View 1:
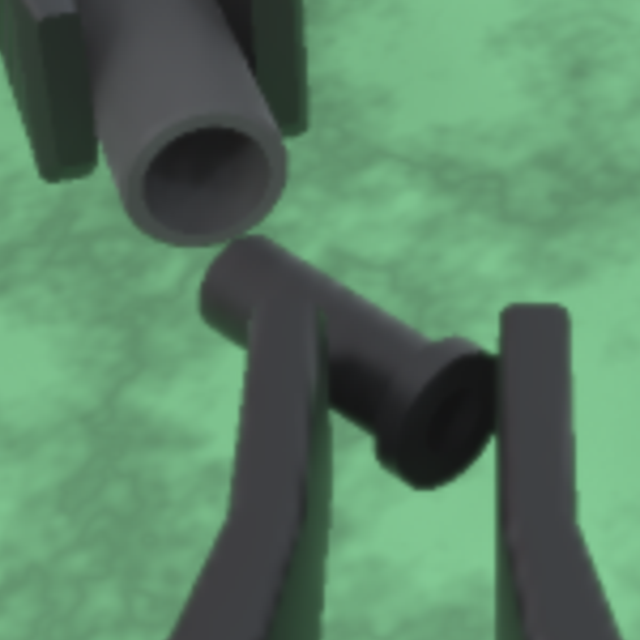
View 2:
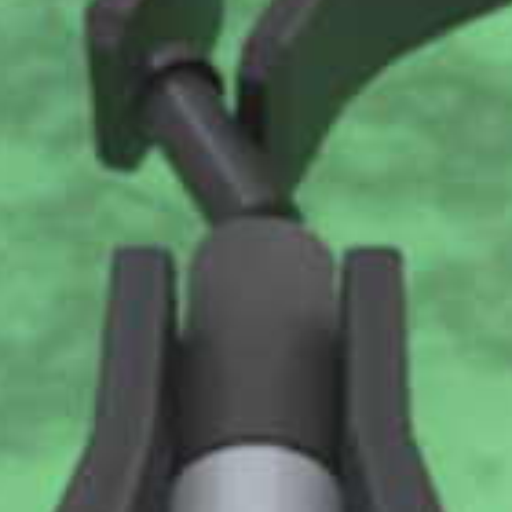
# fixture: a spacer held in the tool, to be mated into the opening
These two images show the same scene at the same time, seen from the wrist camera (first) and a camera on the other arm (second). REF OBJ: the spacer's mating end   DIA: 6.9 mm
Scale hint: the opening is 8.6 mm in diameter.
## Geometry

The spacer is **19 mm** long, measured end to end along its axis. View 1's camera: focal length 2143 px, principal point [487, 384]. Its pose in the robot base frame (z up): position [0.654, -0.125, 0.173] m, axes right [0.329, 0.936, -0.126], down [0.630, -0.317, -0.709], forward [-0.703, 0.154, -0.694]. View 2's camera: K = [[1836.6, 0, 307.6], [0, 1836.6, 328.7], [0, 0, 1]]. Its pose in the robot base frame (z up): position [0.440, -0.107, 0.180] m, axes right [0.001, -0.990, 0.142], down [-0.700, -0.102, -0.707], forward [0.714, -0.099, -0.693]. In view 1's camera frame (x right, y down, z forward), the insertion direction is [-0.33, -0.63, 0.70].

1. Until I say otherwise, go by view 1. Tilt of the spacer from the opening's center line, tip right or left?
Left
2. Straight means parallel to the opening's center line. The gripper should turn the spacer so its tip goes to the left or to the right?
So the tip goes to the right.
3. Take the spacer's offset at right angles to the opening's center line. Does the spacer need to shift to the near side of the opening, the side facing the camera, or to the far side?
near
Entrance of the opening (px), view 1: [206, 181]
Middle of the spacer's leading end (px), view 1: [240, 283]
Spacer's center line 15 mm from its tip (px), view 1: [401, 388]
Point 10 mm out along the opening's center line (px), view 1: [245, 272]
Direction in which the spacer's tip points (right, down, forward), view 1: [-0.71, -0.44, 0.55]
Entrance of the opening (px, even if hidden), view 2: [262, 270]
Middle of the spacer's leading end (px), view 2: [263, 232]
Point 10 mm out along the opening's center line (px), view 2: [265, 185]
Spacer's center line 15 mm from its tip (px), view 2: [187, 120]
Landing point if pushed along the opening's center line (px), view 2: [261, 298]
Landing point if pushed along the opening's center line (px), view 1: [211, 215]
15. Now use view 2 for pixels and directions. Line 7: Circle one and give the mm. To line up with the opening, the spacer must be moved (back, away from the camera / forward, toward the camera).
Forward, toward the camera, 2.8 mm
